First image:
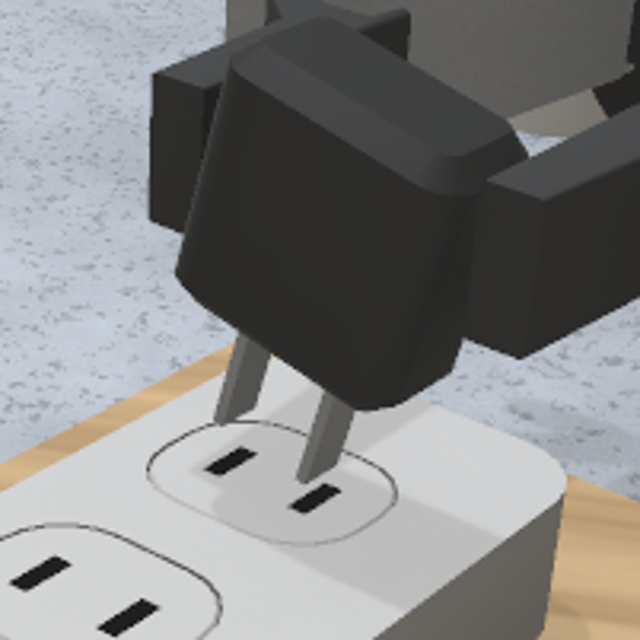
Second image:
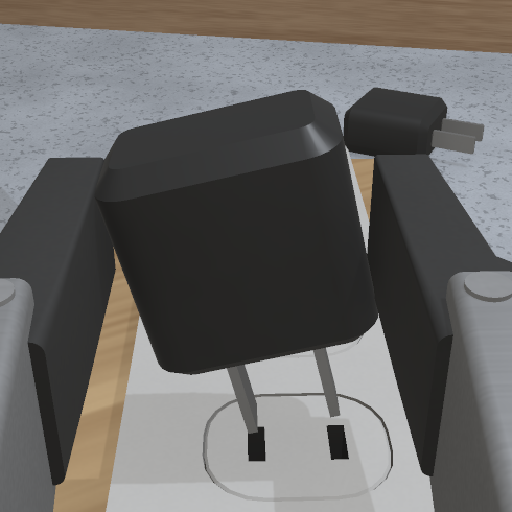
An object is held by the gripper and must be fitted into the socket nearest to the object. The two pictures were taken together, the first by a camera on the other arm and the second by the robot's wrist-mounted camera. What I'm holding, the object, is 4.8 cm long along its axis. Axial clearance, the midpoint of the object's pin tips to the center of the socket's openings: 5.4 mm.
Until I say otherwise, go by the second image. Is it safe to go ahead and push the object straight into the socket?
Not yet. Swing the object's tail end 13.3° to the right, pivoting on its tip. Move the object 0.7 mm to the right and 0.9 mm toward the viewer. Then push it straight in.
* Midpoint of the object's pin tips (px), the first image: (274,445)
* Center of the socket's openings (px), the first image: (272,479)
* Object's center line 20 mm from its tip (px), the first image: (317,306)
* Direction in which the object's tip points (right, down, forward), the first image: [-0.25, 0.75, 0.61]
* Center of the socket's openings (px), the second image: (297,442)
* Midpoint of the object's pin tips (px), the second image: (293,412)
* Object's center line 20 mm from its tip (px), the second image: (263,308)
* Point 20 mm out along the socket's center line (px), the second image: (300,339)
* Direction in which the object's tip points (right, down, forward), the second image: [0.22, 0.83, 0.50]
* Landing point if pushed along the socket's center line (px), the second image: (292,438)
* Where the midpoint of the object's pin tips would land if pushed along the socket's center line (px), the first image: (271,484)
